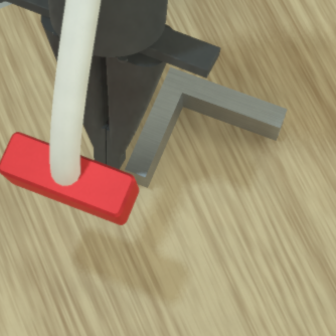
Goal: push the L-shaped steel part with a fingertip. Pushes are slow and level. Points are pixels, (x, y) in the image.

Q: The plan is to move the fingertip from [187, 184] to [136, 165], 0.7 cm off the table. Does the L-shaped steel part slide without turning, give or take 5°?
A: No.

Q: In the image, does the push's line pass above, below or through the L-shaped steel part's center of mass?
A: Below it

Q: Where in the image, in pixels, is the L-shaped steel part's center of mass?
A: [194, 118]

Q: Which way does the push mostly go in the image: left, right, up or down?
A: left
